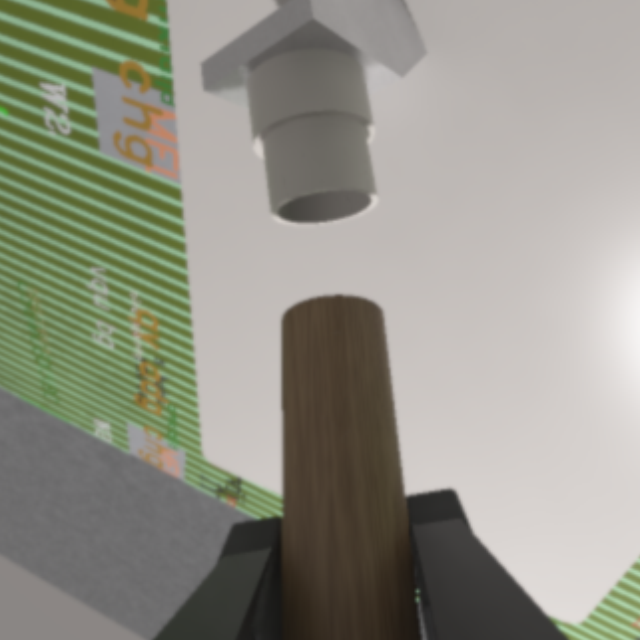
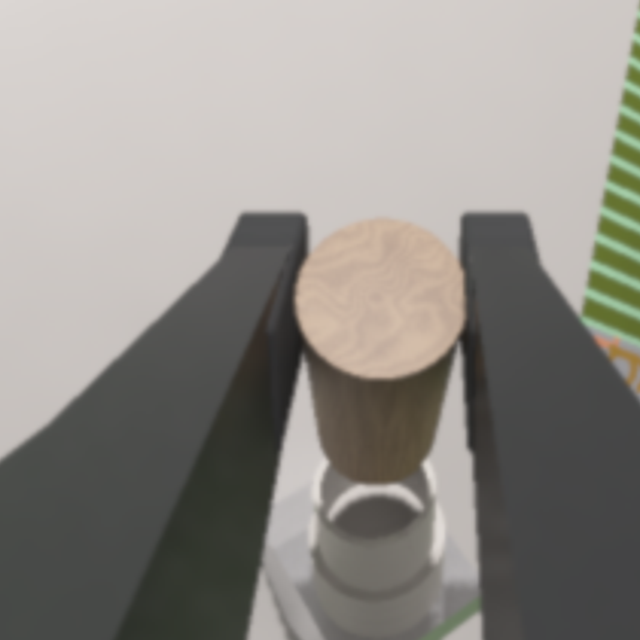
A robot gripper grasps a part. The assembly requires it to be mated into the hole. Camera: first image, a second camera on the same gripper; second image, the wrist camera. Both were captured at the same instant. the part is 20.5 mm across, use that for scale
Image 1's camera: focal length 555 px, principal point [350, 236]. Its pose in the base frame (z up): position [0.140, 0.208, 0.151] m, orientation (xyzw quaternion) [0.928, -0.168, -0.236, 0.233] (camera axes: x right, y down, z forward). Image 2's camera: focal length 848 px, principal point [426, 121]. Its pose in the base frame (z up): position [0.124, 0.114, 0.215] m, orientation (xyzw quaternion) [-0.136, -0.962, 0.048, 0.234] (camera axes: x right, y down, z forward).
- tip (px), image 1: [333, 319]
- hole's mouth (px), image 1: [324, 208]
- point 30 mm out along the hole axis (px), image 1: [345, 346]
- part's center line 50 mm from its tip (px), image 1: [351, 623]
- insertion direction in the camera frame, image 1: [-0.15, -0.95, 0.27]
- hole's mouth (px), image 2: [374, 486]
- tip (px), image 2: [377, 423]
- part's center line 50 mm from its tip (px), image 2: [381, 305]
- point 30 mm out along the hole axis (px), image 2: [367, 386]
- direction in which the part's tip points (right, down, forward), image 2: [-0.06, 0.58, 0.81]
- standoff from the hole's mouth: 24.6 mm
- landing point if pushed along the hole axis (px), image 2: [381, 503]
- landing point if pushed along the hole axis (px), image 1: [316, 204]
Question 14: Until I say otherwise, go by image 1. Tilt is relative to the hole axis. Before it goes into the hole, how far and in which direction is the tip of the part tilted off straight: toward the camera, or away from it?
19° away from the camera
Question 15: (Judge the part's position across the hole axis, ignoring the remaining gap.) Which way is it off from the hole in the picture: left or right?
Left
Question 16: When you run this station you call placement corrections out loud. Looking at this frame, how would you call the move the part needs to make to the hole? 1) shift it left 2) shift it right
2
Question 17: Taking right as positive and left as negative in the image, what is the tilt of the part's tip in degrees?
4°
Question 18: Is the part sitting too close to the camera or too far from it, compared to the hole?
Too close
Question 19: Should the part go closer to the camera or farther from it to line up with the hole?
Farther
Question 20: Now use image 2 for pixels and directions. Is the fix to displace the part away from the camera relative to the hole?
Yes
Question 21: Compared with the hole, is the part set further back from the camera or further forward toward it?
Further forward
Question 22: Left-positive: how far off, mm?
-1.2 mm
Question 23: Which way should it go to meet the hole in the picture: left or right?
Left
